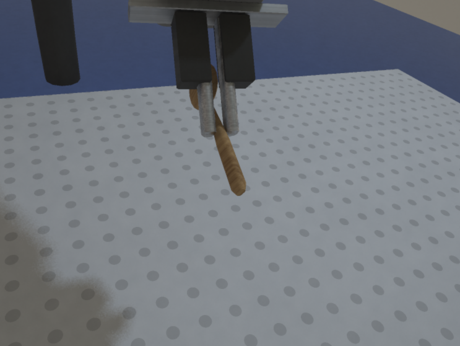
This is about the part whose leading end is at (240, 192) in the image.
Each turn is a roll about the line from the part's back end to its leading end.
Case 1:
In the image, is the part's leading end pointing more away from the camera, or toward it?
Toward
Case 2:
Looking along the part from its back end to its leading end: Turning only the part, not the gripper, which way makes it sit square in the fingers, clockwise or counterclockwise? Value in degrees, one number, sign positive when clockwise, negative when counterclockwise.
+30.9
